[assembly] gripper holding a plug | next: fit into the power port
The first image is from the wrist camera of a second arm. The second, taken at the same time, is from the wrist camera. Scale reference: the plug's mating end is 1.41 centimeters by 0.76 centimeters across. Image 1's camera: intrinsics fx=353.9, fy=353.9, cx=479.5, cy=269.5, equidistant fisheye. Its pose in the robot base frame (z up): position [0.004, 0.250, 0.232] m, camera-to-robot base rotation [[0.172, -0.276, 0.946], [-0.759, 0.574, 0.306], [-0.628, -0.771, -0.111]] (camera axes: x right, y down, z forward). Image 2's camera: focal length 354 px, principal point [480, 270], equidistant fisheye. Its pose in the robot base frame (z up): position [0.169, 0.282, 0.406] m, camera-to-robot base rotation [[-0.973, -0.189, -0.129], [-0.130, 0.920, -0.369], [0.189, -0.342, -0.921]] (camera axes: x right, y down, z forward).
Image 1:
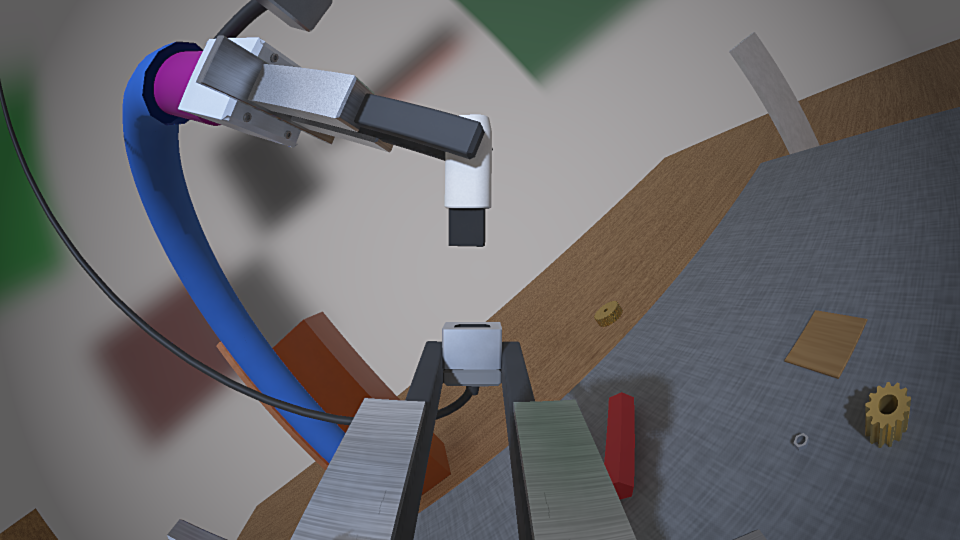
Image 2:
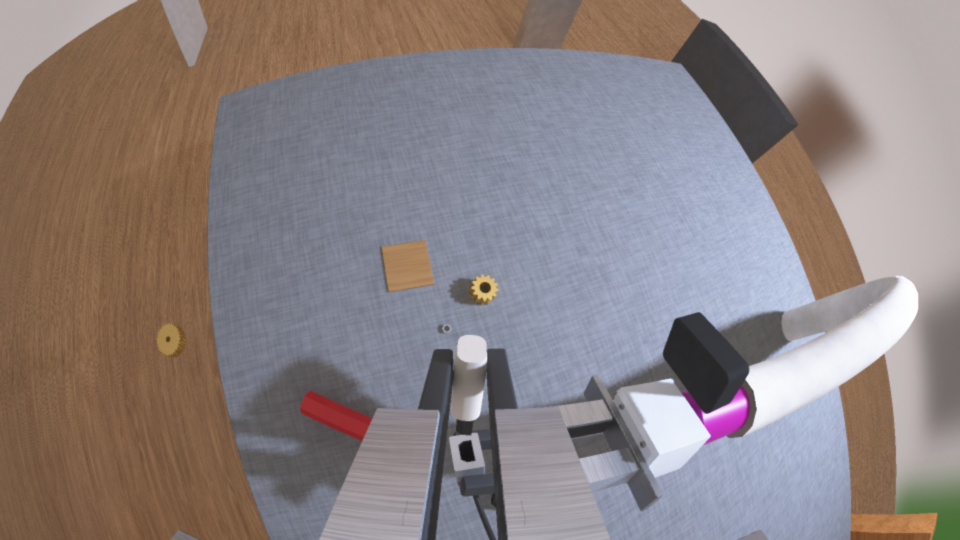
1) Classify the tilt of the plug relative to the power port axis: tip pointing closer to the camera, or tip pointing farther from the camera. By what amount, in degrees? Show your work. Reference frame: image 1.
Tip at [467, 245]
30 mm back along its center line: [468, 171]
If it were straight, that would be at [467, 173]
The difference has a component of 2.1 px closer to the camera
At about 0.6 px/mm, that's 2.1 / 0.6 = 3.5 mm
Its back end leans asin(3.5 / 30) = 7° that way, so its tip points farther from the camera
Answer: Farther, 7 degrees

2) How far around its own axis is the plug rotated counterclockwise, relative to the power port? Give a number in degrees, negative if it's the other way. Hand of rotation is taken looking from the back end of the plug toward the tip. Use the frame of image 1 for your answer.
-11

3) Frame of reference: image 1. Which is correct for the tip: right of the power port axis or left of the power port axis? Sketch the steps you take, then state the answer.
Tip at [467, 245], power port at [472, 325]
Gap along the axis ≈ 32.6 mm
Pushed straight in, it lands at [467, 325]
Its miss has a component of 4.6 px left
Scale that way ≈ 2.44 px/mm
Offset = 4.6 / 2.44 = 1.9 mm
Answer: Left

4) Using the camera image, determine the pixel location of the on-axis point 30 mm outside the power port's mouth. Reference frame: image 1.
[472, 252]

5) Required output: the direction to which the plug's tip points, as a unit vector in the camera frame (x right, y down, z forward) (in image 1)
[-0.01, 0.99, 0.15]

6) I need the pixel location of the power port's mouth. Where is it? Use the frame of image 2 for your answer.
[466, 451]

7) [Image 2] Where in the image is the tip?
[463, 423]

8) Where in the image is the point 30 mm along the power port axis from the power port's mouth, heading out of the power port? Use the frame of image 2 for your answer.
[463, 423]

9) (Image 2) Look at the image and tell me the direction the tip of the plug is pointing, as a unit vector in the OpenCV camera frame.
[-0.09, 0.86, 0.50]

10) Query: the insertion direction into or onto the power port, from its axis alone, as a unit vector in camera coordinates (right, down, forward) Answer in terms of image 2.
[0.02, 0.85, 0.53]

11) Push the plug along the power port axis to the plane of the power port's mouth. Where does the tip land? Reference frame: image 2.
[467, 454]
